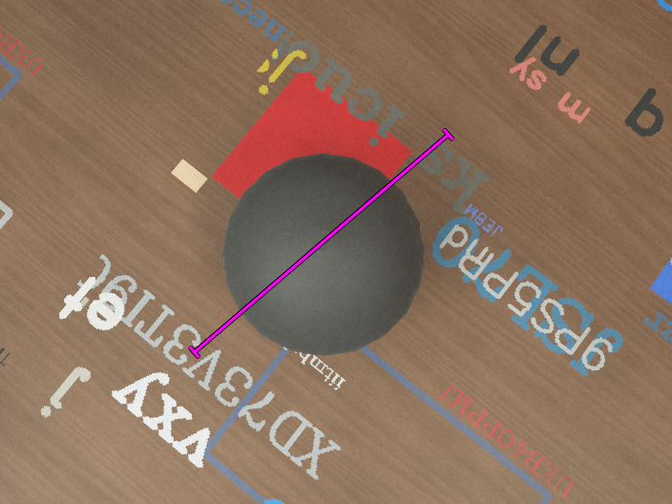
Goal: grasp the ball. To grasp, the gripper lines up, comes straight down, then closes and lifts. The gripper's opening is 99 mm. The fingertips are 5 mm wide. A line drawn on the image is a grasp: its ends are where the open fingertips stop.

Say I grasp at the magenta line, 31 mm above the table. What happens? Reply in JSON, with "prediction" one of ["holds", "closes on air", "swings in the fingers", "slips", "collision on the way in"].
{"prediction": "holds"}
